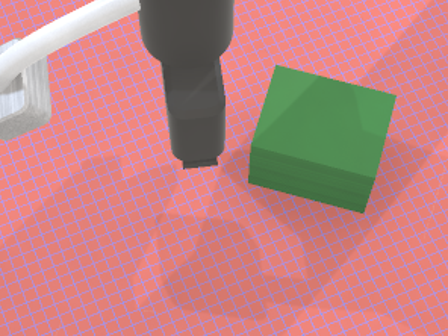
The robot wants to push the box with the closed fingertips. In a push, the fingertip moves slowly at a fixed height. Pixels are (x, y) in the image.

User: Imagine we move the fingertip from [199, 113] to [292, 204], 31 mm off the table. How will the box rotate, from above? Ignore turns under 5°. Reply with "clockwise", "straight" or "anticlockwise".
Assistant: anticlockwise
